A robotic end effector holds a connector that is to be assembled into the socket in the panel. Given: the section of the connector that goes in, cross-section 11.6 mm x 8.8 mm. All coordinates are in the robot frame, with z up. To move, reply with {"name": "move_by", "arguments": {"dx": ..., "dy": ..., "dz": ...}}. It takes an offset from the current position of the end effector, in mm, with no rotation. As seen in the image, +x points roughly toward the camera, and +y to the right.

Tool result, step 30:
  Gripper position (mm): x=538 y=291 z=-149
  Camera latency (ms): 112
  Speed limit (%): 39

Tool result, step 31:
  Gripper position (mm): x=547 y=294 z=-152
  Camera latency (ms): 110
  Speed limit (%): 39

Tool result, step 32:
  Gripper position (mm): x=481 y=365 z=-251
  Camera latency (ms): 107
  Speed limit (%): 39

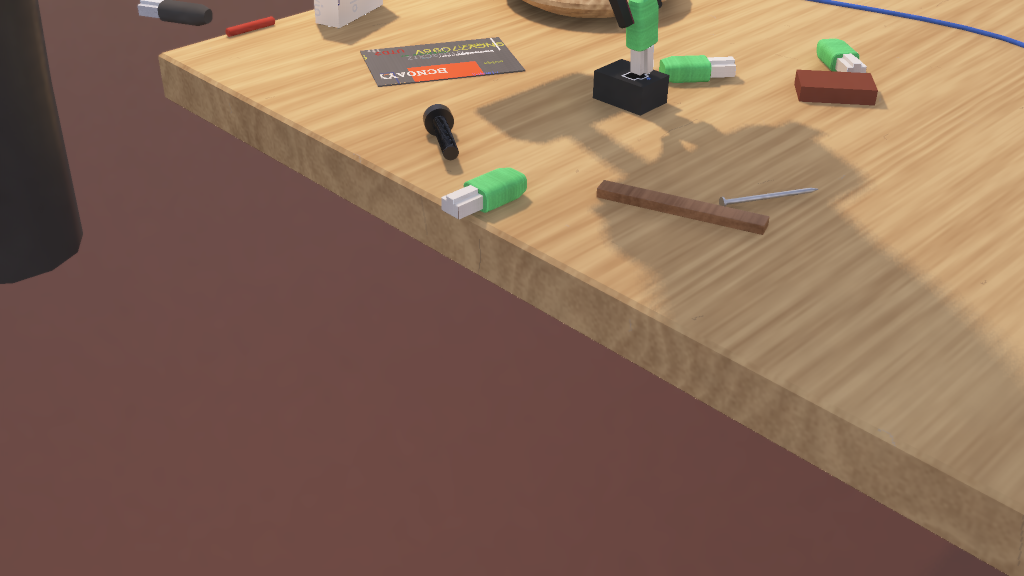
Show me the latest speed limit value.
39%
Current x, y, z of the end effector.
x=481 y=365 z=-251
